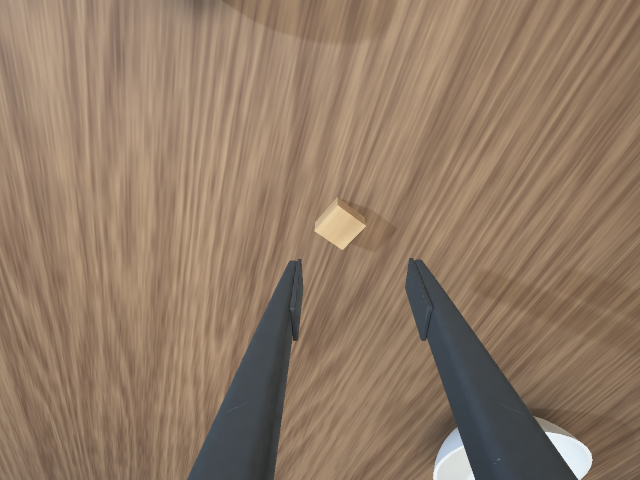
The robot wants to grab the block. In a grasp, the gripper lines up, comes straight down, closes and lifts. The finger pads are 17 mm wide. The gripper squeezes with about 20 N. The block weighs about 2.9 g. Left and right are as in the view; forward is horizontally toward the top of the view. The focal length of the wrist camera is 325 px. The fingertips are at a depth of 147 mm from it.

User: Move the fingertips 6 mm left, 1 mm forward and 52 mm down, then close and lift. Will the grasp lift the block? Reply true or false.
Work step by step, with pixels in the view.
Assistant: Open fingertips: (298, 219) and (378, 218)
Their height above the table: 4 mm
Way in: clear.
The fingers overlap it by 7 mm from their tips.
Width at the pads: 29 mm
Once gripped, the pads press on it head-on.
Weight: about 2.9 g
Center of mass: (339, 224), 2 mm horizontally from the middle of where it's gripped
The pads can hold that.
Answer: true

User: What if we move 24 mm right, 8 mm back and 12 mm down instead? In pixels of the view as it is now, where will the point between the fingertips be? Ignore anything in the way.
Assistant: (400, 273)

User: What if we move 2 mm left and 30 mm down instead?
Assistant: (346, 239)

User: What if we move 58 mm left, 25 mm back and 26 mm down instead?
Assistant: (246, 279)

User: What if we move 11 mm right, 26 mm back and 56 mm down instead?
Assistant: (362, 253)
